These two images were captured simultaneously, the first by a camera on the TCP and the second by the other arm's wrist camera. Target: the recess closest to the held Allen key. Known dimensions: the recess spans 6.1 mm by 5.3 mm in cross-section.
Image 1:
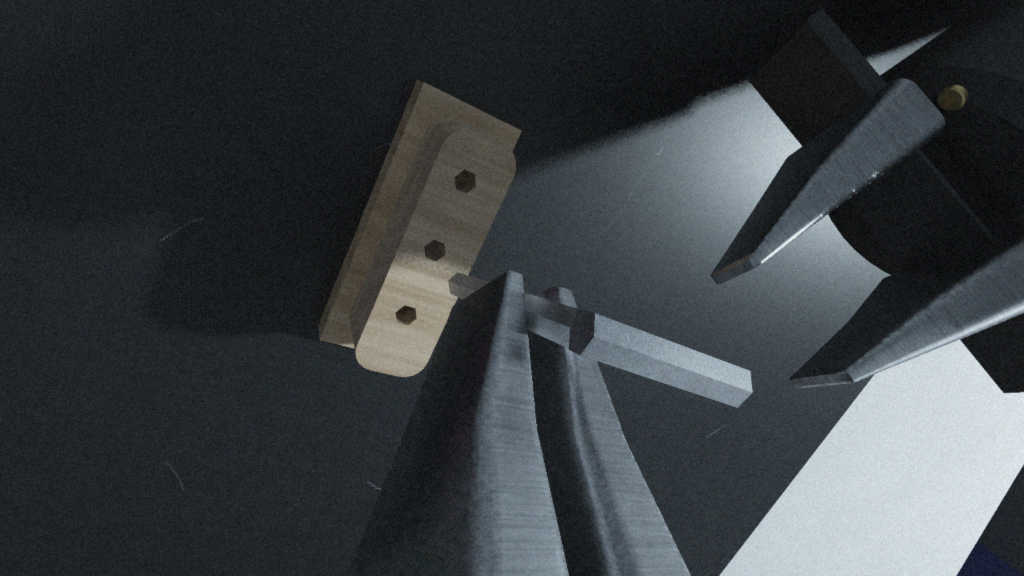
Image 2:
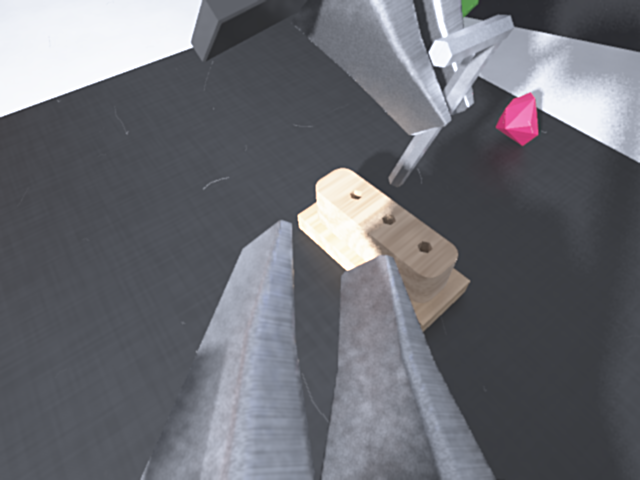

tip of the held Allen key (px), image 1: (459, 284)
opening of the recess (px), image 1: (434, 250)
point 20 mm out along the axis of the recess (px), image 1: (454, 281)
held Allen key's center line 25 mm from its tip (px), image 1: (497, 299)
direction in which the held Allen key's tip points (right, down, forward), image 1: [-0.36, -0.09, 0.93]
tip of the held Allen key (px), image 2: (395, 181)
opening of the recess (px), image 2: (388, 219)
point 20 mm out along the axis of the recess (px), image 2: (394, 185)
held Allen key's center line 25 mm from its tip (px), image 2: (426, 134)
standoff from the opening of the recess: 22.5 mm
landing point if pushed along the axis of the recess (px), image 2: (389, 220)
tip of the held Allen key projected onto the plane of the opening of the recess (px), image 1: (436, 249)
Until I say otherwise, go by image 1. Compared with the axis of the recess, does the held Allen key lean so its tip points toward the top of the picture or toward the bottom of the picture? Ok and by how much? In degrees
17 deg down
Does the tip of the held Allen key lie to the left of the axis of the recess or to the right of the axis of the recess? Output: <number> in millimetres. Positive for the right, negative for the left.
0.5
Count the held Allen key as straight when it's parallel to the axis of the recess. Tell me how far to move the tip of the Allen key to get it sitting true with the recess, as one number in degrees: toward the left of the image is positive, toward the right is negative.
-2°
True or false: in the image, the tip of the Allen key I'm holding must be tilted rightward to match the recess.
True
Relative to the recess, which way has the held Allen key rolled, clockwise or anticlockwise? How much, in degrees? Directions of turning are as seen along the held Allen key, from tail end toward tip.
1 deg clockwise
